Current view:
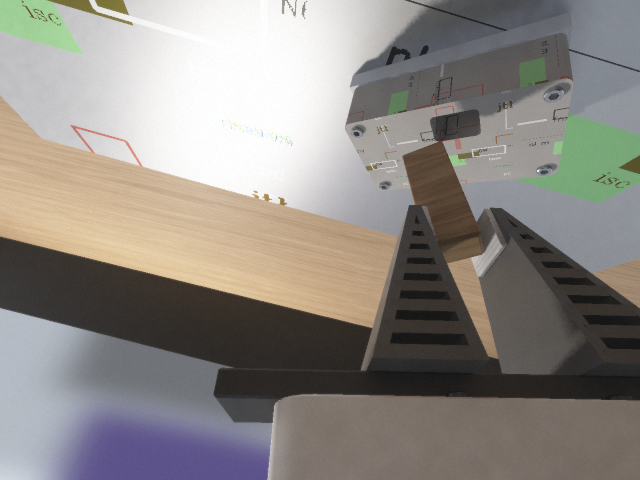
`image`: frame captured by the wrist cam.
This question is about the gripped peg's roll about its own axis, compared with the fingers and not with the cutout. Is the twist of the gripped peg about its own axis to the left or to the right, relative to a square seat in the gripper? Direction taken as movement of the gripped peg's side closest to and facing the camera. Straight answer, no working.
left

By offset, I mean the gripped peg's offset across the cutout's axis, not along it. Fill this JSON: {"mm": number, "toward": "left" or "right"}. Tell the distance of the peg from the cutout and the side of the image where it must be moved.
{"mm": 11.4, "toward": "right"}

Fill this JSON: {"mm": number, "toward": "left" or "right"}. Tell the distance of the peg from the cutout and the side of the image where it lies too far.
{"mm": 11.4, "toward": "left"}

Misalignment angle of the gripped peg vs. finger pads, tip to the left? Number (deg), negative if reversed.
0

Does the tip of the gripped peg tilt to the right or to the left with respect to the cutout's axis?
left

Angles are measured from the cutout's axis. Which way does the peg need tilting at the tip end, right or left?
Right

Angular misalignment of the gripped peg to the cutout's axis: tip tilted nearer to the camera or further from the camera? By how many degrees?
further, 13°

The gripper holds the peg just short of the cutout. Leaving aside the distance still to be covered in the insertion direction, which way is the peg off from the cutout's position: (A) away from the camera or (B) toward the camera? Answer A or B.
A

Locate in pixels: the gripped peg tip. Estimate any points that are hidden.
x=424, y=157

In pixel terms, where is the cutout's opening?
x=455, y=126

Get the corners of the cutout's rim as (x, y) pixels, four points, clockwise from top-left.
x=428, y=118, x=478, y=108, x=481, y=134, x=435, y=142

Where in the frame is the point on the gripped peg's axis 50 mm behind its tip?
x=454, y=246

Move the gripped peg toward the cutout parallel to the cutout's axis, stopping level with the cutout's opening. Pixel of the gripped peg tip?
x=427, y=132
